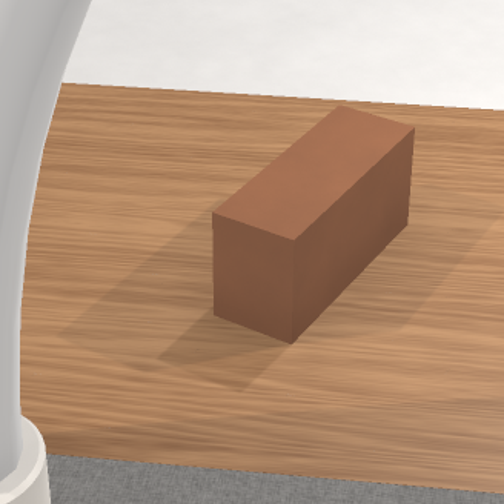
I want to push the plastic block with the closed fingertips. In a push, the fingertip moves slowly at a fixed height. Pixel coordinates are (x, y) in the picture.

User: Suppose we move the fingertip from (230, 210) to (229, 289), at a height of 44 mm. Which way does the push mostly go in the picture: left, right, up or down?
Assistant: down

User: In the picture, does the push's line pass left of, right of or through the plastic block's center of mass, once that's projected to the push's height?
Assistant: Left of it

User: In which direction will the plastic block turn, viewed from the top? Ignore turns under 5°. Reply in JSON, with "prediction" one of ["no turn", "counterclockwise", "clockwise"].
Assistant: {"prediction": "counterclockwise"}
